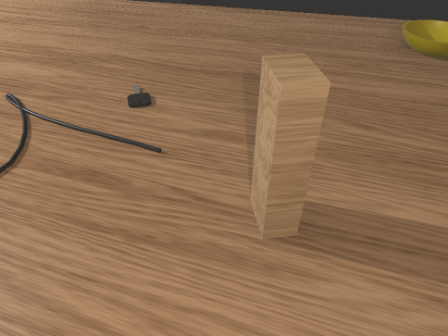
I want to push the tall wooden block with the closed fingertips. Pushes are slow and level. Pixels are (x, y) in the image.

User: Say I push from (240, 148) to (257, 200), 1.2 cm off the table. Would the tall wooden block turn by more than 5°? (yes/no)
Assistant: yes
